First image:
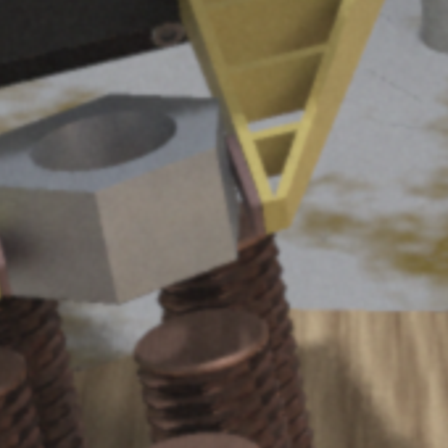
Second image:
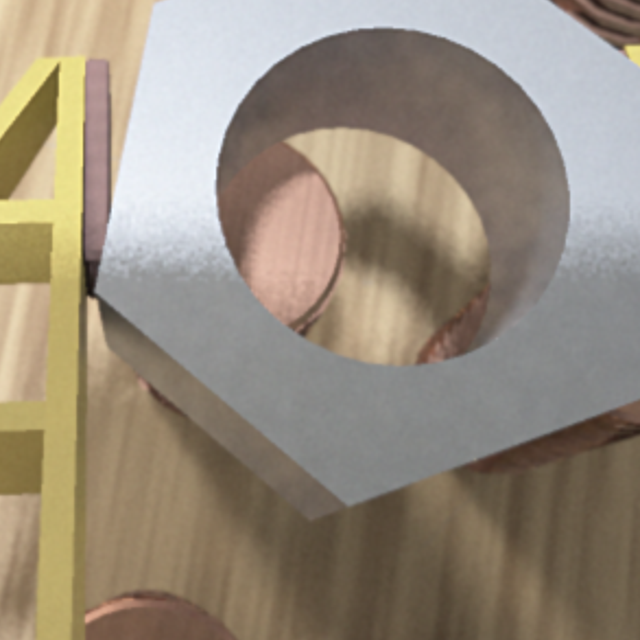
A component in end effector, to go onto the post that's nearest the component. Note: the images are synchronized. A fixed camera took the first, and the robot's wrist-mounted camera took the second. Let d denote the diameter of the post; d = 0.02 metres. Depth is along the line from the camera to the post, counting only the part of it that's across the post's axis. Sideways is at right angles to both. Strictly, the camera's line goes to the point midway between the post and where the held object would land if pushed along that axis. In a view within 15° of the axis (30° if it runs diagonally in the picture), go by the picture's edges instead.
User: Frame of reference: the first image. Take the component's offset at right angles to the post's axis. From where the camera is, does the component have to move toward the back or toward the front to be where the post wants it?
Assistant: front
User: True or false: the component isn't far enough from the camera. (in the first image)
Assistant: False
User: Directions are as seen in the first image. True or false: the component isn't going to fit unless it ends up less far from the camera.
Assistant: True
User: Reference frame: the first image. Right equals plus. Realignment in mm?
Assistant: 7.8 mm
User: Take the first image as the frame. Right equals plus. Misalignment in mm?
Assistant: -7.8 mm
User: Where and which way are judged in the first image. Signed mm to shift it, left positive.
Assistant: -7.8 mm
